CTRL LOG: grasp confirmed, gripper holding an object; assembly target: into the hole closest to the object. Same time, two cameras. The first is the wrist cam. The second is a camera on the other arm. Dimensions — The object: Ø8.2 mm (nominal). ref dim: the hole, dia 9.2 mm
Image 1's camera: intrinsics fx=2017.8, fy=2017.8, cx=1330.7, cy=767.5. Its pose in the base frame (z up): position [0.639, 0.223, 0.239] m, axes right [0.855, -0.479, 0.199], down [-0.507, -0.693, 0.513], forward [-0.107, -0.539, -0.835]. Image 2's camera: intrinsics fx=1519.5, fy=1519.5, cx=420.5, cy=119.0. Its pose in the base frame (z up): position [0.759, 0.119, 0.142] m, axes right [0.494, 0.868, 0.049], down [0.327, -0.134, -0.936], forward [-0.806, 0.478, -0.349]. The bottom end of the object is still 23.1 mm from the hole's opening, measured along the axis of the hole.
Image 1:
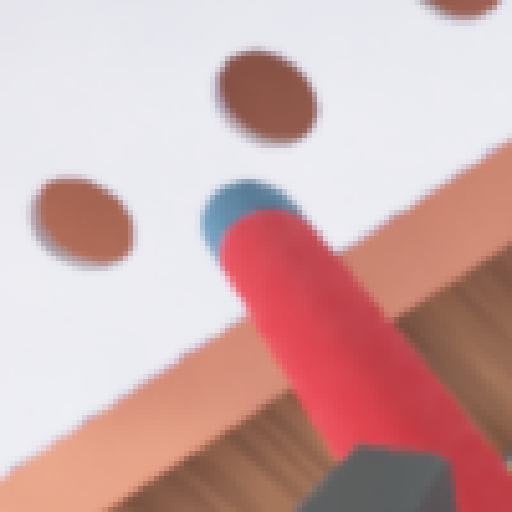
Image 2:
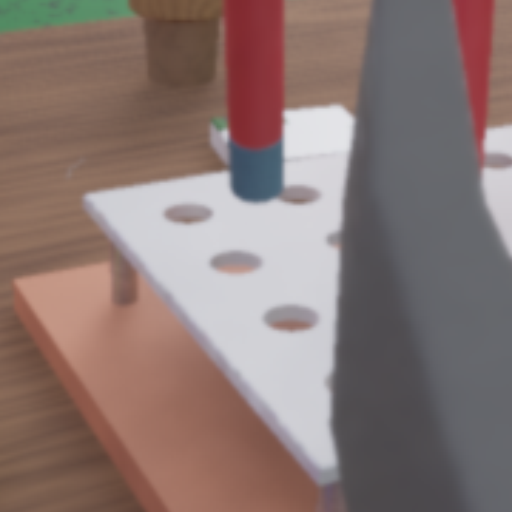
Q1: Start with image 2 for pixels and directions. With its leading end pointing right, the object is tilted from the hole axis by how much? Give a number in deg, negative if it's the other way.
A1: 1

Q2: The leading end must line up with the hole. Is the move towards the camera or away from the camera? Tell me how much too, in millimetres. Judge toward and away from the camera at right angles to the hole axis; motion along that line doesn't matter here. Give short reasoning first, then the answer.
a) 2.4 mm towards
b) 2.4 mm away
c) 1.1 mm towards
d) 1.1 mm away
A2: Image 2: leading end at (257, 189), hole at (291, 318)
Image 1: leading end at (252, 225), hole at (266, 99)
Let g be the gap along the axis, d the offset away from image 2's camera, and s the offset to the right in image 2
s ≈ -5.6 mm
In image 2 it looks 19.3 mm out along the axis: 0.88 g + 0.47 d + 0.01 s = 19.3
In image 1 it looks 8.9 mm out along the axis: 0.34 g + 0.79 d - 0.52 s = 8.9
Solving: g = 23.3 mm, d = -2.4 mm
Final answer: b

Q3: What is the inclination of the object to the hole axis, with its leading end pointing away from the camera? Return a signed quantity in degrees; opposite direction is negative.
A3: 22
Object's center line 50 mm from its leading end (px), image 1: (372, 395)
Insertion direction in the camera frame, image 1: [-0.20, -0.51, 0.84]
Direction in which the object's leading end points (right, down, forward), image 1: [-0.55, -0.43, 0.72]
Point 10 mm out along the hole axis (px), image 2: (292, 261)
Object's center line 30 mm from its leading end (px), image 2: (254, 35)
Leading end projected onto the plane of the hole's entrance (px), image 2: (255, 324)
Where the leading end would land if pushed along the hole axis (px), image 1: (311, 156)

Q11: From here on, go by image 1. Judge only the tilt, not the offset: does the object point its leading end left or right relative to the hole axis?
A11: Left

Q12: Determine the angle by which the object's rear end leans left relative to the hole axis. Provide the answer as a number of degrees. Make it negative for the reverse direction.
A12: -22
